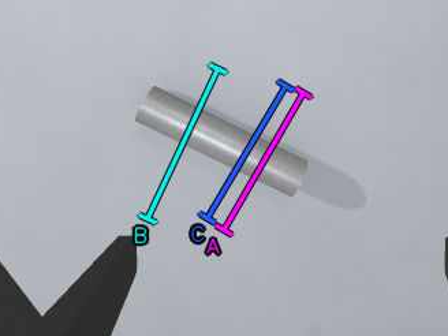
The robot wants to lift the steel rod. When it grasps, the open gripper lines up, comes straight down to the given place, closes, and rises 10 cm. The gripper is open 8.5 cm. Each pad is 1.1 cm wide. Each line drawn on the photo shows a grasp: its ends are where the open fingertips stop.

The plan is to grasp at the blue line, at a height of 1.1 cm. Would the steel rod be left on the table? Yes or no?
No
